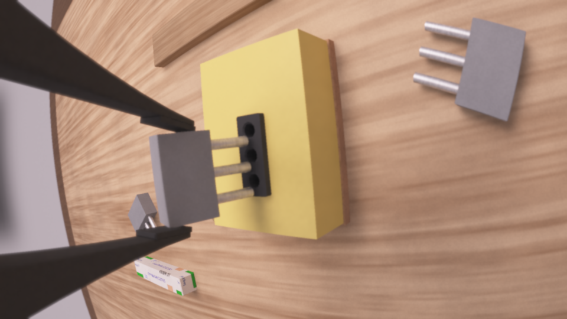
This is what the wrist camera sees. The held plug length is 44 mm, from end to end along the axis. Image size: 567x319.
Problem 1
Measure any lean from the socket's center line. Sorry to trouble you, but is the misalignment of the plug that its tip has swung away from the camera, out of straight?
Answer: No
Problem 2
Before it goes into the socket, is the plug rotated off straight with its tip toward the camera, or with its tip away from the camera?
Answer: It's rotated with its tip toward the camera.
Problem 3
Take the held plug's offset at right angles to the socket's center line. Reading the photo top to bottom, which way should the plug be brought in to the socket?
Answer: Toward the top
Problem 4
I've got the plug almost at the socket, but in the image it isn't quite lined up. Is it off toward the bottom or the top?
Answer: bottom
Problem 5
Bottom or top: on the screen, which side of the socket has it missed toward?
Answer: bottom
